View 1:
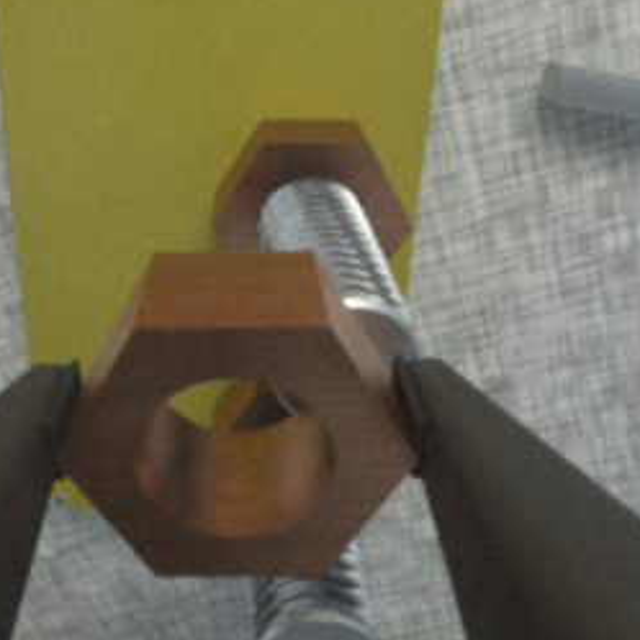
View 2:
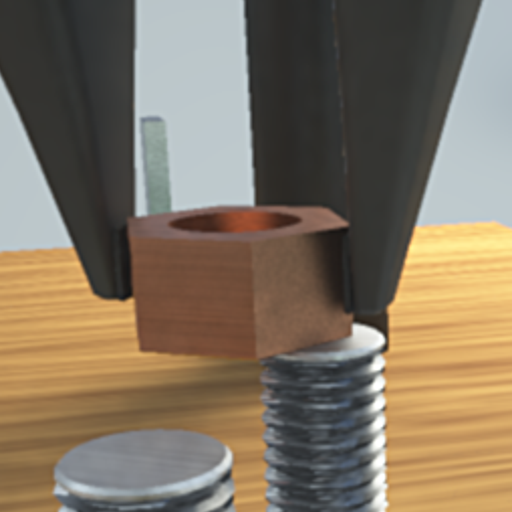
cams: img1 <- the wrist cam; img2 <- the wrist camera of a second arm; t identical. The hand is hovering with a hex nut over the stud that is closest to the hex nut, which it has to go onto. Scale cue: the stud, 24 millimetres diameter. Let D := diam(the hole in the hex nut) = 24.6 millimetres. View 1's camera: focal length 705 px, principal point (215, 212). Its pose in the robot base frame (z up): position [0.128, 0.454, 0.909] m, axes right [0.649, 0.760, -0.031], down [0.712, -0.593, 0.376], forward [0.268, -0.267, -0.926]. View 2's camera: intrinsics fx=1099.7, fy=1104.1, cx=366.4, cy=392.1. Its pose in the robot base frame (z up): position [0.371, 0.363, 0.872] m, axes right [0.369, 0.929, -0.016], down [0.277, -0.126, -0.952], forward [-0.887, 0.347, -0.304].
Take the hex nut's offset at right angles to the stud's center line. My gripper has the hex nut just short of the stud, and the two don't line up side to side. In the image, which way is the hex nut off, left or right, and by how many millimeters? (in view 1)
Left, 16.2 mm

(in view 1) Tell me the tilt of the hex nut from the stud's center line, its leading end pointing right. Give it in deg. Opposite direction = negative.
0

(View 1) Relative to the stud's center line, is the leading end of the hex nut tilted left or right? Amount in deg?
0°

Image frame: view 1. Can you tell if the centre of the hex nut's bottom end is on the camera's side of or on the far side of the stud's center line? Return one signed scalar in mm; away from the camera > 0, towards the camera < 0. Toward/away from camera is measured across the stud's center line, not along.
-2.5

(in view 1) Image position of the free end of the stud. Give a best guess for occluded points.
(346, 369)

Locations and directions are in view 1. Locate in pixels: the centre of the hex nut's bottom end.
(236, 366)

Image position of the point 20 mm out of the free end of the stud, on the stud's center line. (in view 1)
(369, 464)

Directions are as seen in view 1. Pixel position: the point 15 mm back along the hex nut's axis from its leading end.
(235, 433)

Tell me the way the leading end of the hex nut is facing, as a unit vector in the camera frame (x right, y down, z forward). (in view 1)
[0.03, -0.38, 0.93]

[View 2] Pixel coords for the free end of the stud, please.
(321, 336)

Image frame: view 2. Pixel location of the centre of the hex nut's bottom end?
(240, 329)

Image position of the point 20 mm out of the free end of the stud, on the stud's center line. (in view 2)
(318, 228)

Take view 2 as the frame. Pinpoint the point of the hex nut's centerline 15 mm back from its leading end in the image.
(236, 250)

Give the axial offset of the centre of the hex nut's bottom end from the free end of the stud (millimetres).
0.1

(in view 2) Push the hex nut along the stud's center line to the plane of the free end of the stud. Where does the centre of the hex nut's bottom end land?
(241, 330)

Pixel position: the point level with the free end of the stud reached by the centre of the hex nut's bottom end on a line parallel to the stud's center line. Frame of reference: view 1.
(236, 365)

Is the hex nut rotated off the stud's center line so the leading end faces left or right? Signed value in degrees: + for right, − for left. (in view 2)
0
